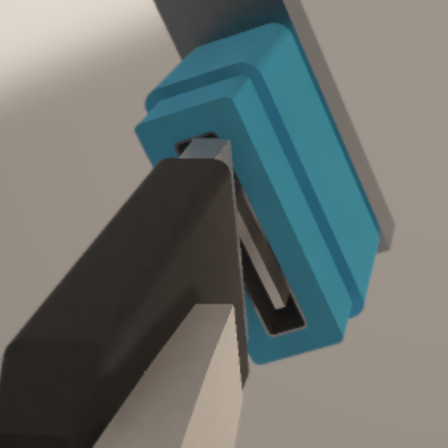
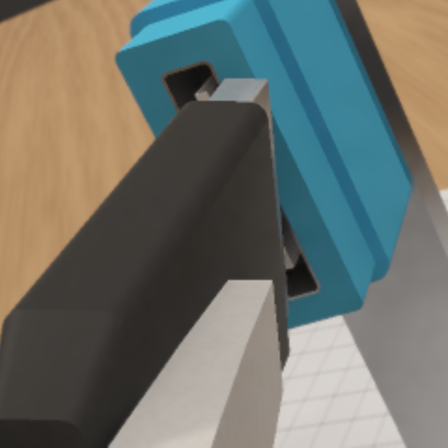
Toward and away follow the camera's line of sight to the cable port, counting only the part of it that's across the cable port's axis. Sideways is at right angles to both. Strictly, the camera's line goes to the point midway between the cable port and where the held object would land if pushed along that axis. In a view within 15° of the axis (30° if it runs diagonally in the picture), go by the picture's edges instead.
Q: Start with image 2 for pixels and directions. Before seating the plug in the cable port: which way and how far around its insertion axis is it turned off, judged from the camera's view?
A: clockwise 19°
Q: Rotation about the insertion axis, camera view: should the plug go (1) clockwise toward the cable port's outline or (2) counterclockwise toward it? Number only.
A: 2
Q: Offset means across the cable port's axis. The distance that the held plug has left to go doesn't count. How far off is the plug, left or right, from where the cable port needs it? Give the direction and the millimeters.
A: 2.5 mm right
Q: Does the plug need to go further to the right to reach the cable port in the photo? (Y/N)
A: N
